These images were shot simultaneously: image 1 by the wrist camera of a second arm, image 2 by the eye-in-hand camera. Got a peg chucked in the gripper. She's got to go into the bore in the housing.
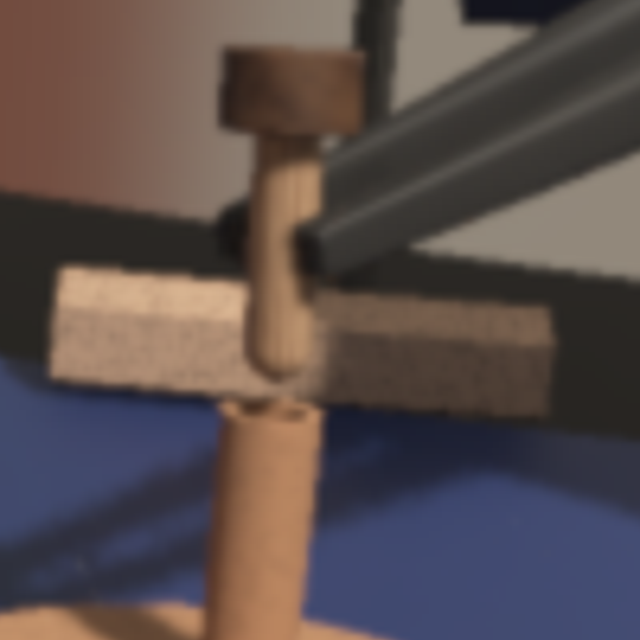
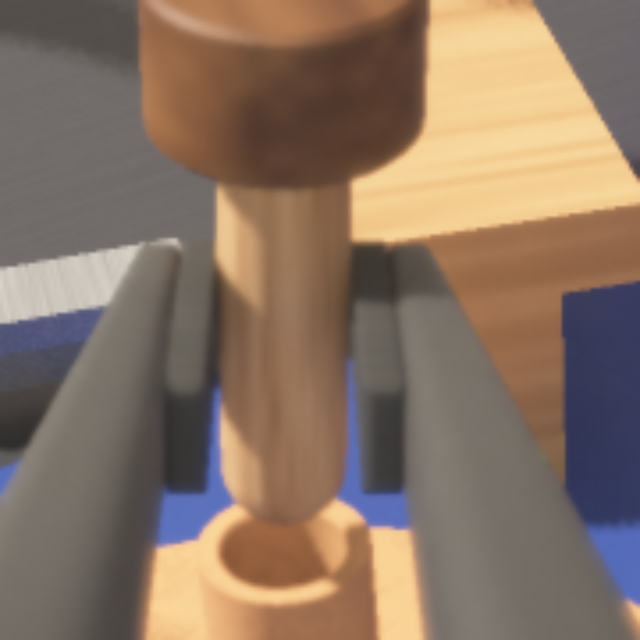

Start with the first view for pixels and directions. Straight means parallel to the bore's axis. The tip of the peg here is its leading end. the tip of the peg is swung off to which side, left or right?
right

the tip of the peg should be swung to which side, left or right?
left

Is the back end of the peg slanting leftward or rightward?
It slants leftward.

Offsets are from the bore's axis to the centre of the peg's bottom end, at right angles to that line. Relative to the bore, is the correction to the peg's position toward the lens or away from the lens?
Toward the lens

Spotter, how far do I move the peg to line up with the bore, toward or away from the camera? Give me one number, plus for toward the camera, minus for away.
+0.7 mm

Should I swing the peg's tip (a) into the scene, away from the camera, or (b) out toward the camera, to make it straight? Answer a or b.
a

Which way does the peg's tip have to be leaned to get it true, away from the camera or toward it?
Away

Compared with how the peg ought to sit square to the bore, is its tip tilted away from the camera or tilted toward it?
Toward it
